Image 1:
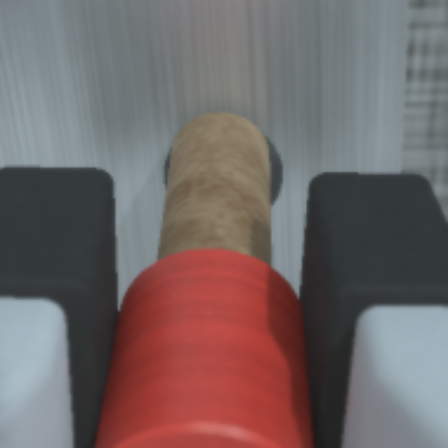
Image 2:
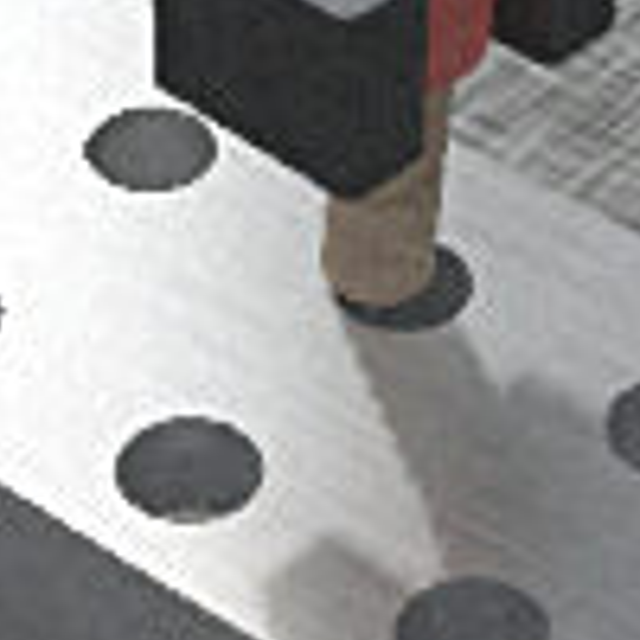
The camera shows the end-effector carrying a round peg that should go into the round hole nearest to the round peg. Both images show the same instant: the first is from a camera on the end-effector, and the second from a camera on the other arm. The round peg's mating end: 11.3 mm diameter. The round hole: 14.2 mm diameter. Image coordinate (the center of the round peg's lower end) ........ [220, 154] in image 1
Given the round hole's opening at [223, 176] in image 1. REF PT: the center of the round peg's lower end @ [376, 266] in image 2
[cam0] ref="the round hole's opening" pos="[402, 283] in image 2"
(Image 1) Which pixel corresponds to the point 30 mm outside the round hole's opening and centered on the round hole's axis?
[220, 319]

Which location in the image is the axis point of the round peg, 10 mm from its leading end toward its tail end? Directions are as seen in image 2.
[383, 196]

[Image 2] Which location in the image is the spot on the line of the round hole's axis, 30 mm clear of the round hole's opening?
[410, 47]

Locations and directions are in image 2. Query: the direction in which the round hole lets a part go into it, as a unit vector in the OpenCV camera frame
[-0.02, 0.82, 0.58]

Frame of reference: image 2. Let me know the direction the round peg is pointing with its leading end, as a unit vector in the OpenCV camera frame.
[-0.07, 0.78, 0.63]

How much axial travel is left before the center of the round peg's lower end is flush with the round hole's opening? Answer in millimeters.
1 mm

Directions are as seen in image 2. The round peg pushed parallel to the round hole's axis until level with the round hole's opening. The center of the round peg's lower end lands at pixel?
[376, 270]

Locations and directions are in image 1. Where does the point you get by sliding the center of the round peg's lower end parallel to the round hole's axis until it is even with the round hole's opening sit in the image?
[220, 152]

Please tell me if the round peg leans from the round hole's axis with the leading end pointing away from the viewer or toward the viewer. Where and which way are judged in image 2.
Away

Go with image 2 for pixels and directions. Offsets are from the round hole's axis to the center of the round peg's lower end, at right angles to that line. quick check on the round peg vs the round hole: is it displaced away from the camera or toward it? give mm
away from the camera, 2 mm

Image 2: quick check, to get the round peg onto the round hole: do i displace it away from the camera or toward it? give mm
toward the camera, 2 mm

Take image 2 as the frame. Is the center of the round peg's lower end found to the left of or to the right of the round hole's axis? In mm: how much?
Left, 3 mm

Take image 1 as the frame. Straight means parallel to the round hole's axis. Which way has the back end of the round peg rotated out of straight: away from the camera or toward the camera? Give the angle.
Away from the camera, 4°

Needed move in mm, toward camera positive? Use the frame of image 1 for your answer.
-3 mm

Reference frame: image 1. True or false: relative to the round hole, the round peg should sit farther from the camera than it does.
True
